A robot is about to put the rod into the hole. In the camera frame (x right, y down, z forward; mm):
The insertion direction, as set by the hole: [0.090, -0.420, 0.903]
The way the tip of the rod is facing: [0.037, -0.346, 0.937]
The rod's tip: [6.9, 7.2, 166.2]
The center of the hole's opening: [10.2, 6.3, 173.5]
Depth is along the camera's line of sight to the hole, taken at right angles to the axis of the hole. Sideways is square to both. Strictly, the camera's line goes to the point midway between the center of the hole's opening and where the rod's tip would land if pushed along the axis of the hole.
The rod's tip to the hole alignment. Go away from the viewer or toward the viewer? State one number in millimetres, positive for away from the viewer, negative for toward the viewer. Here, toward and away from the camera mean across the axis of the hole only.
+2

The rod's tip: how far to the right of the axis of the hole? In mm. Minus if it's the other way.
-3

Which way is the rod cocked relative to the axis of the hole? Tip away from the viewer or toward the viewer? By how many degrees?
5° away

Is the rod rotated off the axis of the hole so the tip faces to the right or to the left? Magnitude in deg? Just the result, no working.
3° left
